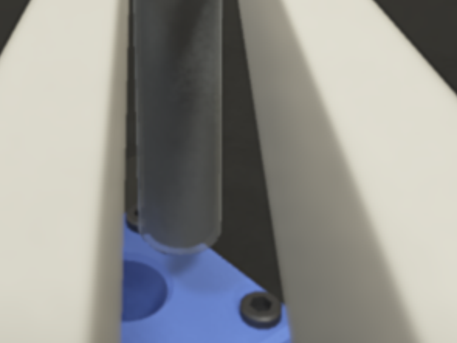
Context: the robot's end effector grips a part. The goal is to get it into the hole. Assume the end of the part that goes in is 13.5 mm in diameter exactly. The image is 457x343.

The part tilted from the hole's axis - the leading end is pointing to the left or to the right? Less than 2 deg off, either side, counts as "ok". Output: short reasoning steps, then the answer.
Leading end at [179, 232]
30 mm back along its center line: [178, 68]
If it were straight, that would be at [179, 69]
The difference has a component of 0.8 px to the left
At about 6.41 px/mm, that's 0.8 / 6.41 = 0.1 mm
Its top leans asin(0.1 / 30) = 0° that way
Final answer: ok
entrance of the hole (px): [123, 285]
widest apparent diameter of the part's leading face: 74 px
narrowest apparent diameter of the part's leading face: 47 px
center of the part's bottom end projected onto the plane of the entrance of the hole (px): [180, 284]
